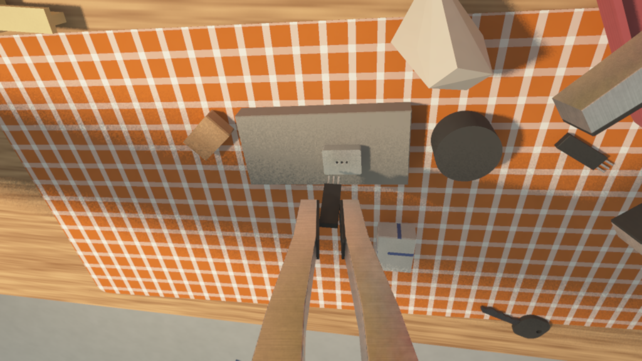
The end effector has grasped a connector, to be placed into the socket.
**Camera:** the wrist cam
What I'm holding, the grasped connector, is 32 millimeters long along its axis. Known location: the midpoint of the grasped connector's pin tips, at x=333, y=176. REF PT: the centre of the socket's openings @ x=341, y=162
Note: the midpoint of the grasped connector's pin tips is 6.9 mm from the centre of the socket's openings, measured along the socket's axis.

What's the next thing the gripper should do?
Swing the connector's rear end 3 degrees to the left and 11 degrees nearer to the camera, pivoting on its tip. Roll it 6 degrees anticlockwise, as seen from its rear end. Shift the connector 3.0 mm to the right and 5.1 mm nearer to the camera. Then slide it straight in.

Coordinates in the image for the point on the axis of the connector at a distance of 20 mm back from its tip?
x=330, y=205

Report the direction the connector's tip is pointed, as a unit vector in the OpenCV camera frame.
[0.10, -0.71, 0.70]

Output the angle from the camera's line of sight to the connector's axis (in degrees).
45 degrees

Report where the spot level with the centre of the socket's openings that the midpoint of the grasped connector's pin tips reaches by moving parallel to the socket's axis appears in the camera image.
x=335, y=169

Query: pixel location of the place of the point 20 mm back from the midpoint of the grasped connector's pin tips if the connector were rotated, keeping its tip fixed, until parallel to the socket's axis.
x=329, y=199

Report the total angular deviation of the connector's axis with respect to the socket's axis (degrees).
11 degrees
